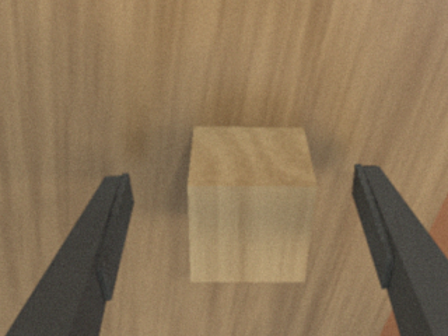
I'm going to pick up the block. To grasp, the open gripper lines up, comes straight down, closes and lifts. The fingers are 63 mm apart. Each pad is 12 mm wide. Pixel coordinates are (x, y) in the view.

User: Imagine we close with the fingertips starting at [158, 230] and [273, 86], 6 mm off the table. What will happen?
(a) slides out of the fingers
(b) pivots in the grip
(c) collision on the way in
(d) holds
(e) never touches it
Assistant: a
